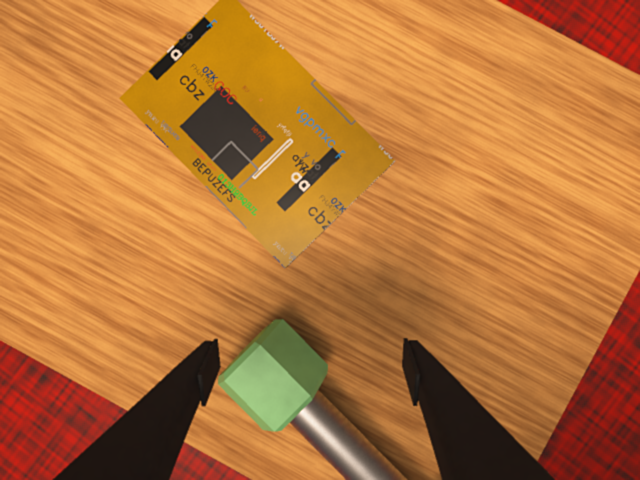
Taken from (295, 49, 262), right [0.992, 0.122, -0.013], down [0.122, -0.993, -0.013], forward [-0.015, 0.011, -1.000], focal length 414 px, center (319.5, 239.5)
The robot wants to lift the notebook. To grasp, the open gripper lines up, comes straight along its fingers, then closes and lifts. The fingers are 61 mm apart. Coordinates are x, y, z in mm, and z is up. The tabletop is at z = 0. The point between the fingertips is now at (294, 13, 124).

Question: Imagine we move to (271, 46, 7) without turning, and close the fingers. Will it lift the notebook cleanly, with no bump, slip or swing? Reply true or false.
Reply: false

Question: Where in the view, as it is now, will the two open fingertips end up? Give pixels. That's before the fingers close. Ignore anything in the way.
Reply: (237, 245) and (336, 245)

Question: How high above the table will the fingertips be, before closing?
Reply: 7 mm

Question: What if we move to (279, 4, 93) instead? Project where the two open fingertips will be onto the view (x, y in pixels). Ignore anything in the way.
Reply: (198, 352) and (347, 351)

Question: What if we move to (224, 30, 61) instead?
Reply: (115, 266) and (239, 265)

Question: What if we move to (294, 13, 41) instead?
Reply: (259, 312) and (373, 311)

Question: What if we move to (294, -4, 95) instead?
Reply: (232, 377) and (383, 377)
